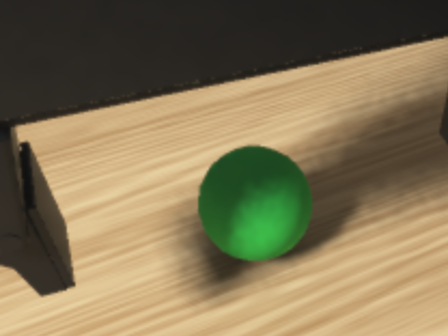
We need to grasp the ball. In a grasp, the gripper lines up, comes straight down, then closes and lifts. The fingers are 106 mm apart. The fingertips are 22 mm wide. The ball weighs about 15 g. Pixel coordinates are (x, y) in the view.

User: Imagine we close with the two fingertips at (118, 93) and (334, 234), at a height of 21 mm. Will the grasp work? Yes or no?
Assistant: Yes
